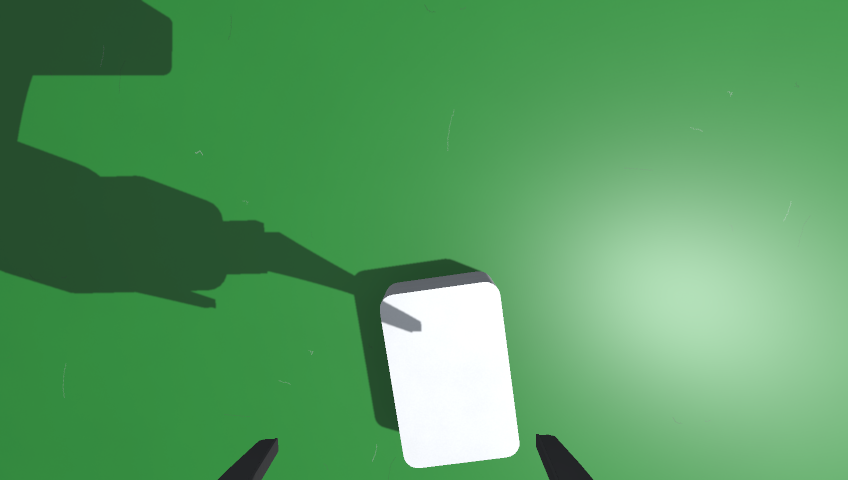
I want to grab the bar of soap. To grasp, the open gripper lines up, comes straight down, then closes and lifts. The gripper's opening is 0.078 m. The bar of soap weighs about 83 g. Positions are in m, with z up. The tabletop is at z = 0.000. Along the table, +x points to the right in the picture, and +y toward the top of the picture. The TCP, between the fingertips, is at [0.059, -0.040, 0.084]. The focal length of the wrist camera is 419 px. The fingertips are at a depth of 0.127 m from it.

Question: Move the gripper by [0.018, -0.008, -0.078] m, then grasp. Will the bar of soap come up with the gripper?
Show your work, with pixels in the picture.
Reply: Open fingertips: [374, 365] and [534, 362]
Their height above the table: 0.006 m
Way in: clear.
The fingers overlap it by 0.018 m from their tips.
Width at the pads: 0.053 m
Once gripped, the pads press on it about 5° from head-on.
Weight: about 83 g
Center of mass: [449, 366], 0.001 m horizontally from the middle of where it's gripped
The pads can hold that.
Answer: Yes.
